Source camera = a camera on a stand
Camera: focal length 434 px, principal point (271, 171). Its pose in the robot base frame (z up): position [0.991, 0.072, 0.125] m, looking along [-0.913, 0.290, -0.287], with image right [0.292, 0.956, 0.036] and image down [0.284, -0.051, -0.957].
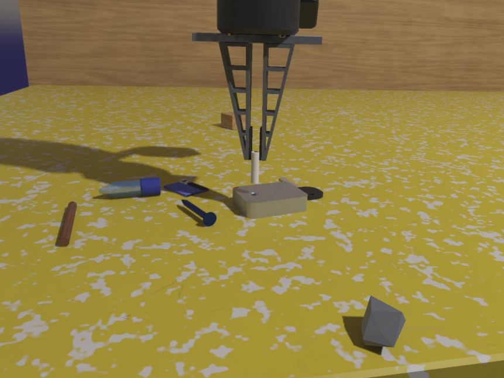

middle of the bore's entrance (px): (254, 194)
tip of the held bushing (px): (254, 182)
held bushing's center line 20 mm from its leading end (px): (255, 156)
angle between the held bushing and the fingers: 0°
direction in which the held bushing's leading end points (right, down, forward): [-0.03, 0.96, 0.28]
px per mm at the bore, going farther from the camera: 0.4
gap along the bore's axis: 9.4 mm
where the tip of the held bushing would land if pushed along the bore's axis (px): (254, 194)
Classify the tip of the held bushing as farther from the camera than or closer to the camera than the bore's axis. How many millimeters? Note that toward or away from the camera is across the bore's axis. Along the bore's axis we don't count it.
Hard to tell from this view: probably between 8.0 mm closer and 2.0 mm farther. I'd look again from closer, or from another side.
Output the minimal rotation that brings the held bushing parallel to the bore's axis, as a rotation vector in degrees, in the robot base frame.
[0, 0, 0]
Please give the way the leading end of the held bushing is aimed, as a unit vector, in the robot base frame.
[0.00, 0.01, -1.00]
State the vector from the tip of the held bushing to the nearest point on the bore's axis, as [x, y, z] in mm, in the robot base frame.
[0.1, 0.0, 0.0]
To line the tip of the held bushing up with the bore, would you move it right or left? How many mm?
0.0 mm
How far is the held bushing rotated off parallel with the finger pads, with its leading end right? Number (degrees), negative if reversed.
0
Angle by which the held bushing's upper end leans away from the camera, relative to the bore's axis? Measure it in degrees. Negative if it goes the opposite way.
0
